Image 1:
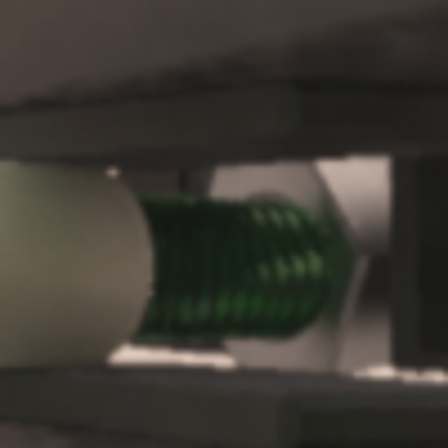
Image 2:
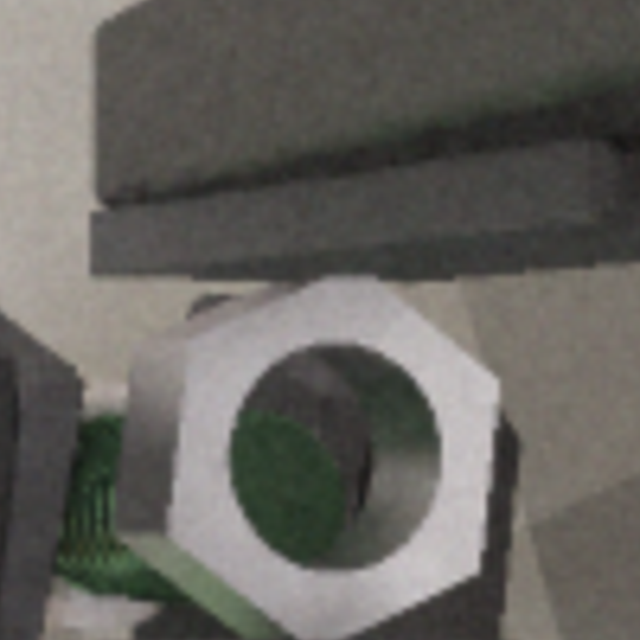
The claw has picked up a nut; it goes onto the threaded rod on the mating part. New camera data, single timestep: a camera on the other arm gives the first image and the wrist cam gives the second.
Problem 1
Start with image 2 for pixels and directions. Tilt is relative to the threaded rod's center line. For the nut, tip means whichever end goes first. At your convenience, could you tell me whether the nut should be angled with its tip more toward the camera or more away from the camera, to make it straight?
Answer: Toward
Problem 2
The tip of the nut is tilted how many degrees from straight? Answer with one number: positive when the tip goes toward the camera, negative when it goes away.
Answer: -6°
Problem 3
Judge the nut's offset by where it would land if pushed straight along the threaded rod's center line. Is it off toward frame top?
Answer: Yes
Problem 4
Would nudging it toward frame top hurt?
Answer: Yes
